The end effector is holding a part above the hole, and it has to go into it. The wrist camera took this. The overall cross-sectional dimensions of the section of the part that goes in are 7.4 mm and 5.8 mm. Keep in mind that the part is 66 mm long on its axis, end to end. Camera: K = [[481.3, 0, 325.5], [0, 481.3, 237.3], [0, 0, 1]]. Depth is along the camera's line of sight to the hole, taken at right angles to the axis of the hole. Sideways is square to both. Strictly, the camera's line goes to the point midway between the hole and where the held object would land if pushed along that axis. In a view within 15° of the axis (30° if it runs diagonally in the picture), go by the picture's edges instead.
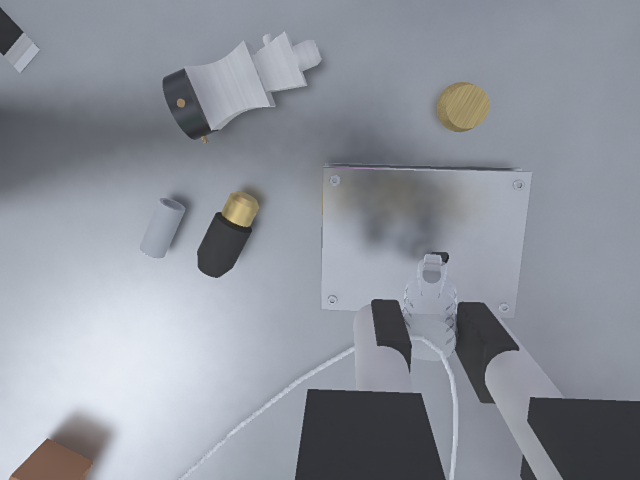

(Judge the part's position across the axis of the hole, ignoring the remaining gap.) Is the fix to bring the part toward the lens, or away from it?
Away from the lens, 1.8 mm.
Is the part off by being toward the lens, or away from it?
Toward the lens, 1.8 mm.
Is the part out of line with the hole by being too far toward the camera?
Yes
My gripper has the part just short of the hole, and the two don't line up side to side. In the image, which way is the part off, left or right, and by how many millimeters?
Left, 2.9 mm
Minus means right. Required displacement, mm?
-2.9 mm
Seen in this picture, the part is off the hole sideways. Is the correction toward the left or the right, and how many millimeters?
Toward the right, 2.9 mm
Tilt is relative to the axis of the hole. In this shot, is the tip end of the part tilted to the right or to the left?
It's tilted to the right.
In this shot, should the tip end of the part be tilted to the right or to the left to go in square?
It should be tilted to the left.
